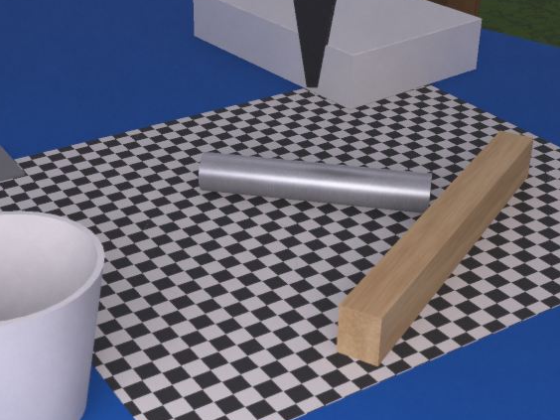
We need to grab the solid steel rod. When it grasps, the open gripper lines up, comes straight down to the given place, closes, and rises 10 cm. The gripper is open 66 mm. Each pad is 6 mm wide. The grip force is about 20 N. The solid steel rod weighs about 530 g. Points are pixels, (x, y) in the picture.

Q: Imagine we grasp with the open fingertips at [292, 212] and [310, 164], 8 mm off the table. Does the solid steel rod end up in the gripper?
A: Yes.
